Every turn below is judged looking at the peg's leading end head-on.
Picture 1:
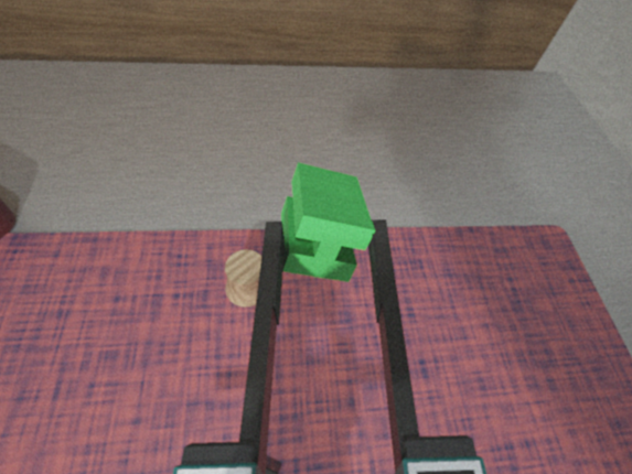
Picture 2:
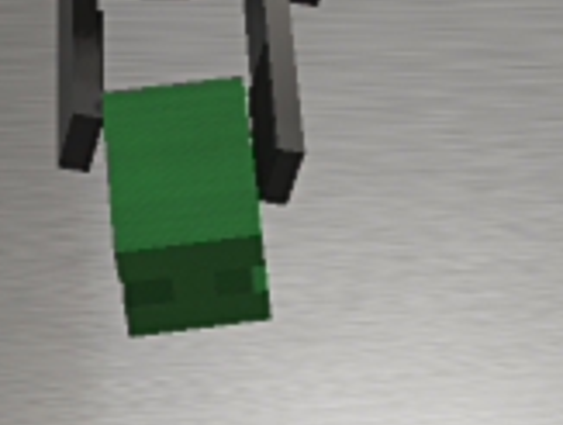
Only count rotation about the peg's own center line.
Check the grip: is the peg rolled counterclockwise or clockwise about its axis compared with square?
Counterclockwise
